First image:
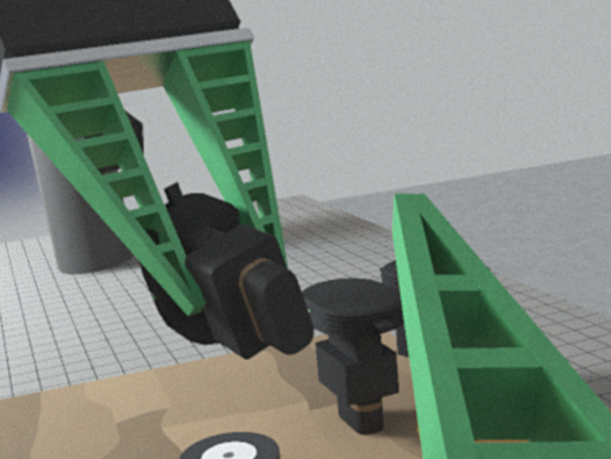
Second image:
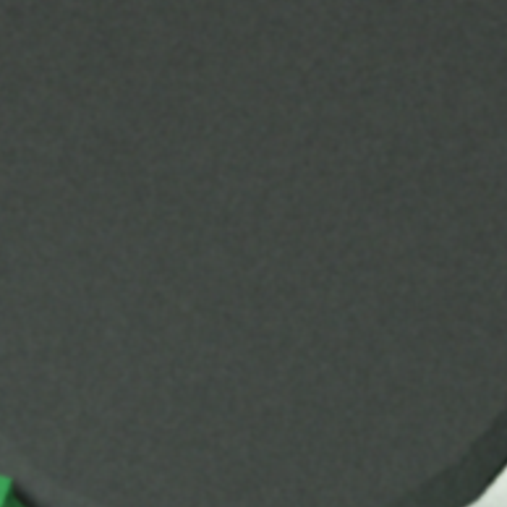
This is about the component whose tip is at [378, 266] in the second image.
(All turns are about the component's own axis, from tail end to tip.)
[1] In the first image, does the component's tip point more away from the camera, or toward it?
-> Toward
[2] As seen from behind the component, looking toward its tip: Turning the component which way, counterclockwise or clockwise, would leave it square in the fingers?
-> Counterclockwise
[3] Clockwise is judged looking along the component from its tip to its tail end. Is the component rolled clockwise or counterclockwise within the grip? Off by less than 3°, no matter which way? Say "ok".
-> Counterclockwise
